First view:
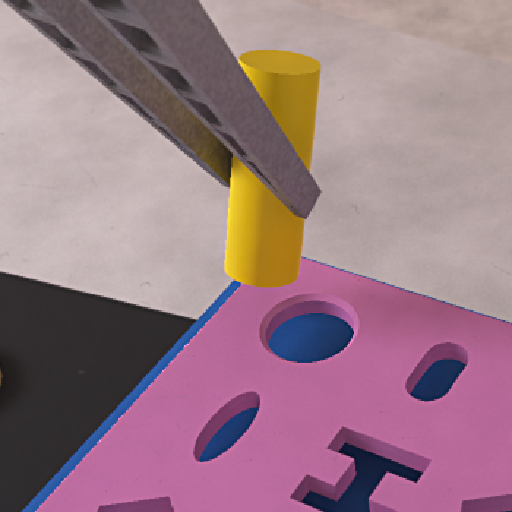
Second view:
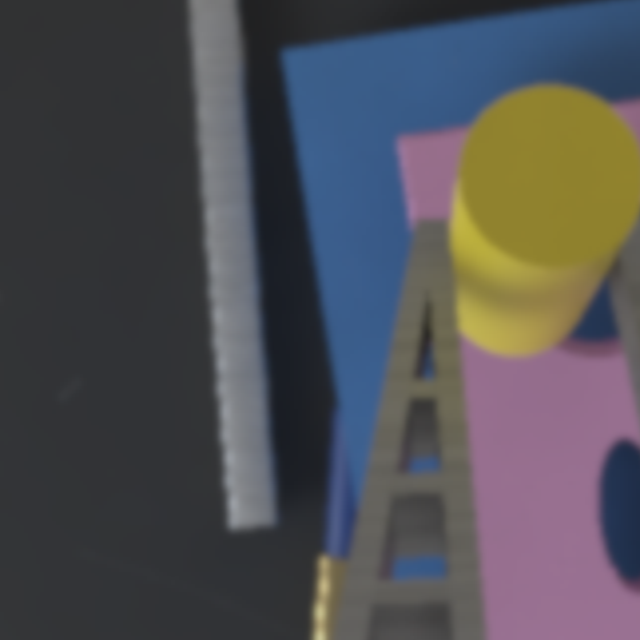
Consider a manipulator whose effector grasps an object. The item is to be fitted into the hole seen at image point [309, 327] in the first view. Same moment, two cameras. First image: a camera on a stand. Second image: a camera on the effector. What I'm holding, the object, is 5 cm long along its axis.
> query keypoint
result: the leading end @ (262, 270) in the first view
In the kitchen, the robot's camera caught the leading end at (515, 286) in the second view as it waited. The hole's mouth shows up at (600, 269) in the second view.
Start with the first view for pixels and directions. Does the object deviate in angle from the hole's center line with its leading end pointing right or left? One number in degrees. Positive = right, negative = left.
-14

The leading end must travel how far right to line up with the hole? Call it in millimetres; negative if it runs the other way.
8.7

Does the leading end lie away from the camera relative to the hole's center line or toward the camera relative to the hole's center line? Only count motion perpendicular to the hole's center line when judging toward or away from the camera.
away

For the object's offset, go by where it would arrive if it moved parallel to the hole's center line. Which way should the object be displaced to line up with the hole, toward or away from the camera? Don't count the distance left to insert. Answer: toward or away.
toward

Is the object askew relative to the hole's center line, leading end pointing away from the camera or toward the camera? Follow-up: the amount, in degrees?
toward, 14°

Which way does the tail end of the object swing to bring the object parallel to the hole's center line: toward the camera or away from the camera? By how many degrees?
toward, 14°
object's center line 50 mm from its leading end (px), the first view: (280, 62)
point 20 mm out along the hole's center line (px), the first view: (299, 263)
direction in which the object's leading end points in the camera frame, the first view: [-0.11, 0.86, 0.50]
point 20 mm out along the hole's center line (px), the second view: (622, 289)
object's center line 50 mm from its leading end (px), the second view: (552, 175)
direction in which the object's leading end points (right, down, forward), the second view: [0.03, 0.23, 0.97]
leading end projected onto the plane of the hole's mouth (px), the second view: (507, 273)
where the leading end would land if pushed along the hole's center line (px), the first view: (269, 308)

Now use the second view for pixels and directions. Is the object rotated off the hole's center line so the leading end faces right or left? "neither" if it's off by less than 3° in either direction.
neither
